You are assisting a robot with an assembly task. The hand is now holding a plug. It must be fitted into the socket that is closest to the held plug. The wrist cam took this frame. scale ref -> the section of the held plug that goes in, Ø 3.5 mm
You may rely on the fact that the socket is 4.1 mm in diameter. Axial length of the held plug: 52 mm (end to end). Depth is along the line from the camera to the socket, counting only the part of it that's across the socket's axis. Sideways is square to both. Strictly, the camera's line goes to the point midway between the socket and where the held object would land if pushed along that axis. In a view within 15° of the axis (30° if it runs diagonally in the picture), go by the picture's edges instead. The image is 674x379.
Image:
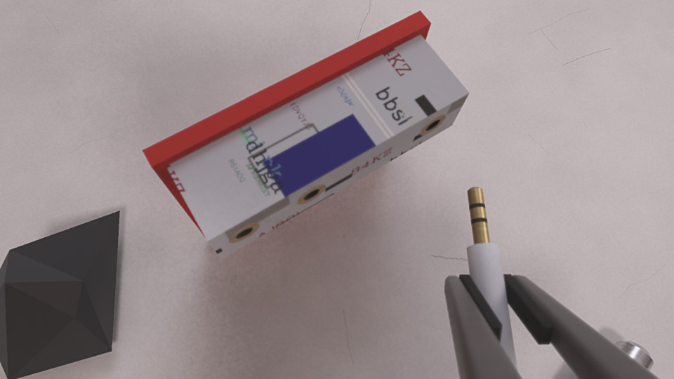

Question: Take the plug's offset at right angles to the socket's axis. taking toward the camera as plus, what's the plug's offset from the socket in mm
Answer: -2.4 mm
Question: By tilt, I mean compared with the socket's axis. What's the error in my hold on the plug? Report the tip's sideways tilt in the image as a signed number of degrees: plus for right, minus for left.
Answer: 27.1°
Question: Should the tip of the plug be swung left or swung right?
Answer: It should be swung left.
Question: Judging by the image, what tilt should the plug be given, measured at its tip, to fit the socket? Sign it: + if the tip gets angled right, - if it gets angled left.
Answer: -27.1°
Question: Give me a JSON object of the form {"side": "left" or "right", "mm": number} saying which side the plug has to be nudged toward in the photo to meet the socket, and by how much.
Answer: {"side": "right", "mm": 1.4}
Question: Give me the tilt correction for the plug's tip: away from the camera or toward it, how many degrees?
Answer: Toward the camera, 16.9°
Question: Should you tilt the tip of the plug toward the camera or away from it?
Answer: toward
